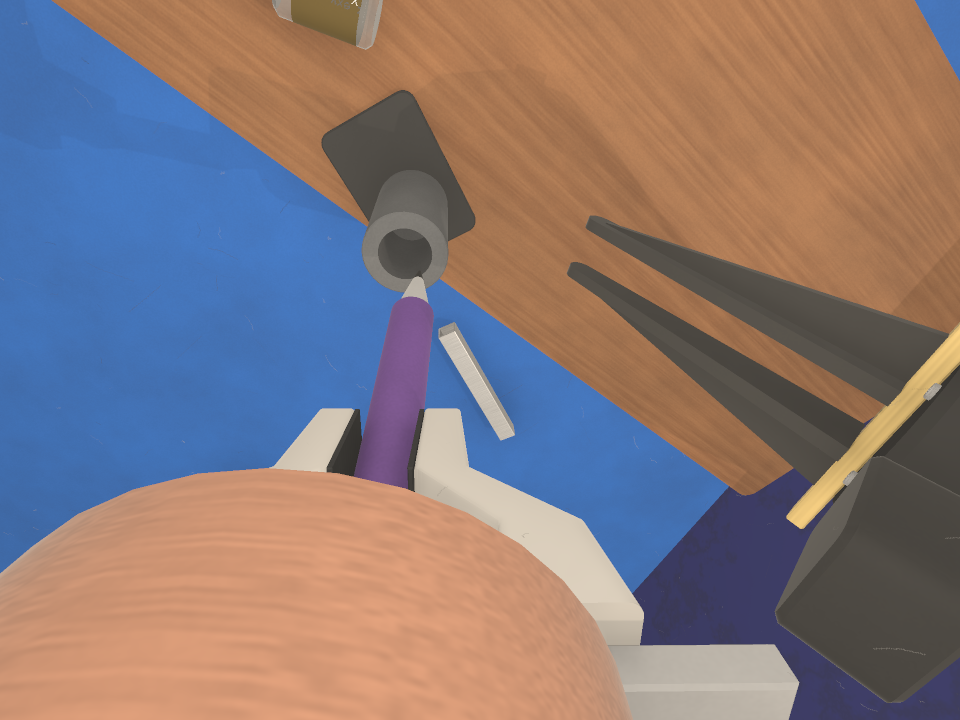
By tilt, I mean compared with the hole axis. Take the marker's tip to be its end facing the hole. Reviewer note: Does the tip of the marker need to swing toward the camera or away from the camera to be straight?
The tip needs to swing 3° away from the camera.

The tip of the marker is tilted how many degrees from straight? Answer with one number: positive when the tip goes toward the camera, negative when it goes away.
+3°

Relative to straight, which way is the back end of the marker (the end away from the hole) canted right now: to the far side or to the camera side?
Far side

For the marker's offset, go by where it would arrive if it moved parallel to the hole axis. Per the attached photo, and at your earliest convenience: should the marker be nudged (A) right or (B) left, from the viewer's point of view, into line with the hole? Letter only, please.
B

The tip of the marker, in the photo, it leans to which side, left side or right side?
right

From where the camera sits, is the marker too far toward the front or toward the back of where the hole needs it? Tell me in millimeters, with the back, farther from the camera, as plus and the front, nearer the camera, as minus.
+1.7 mm
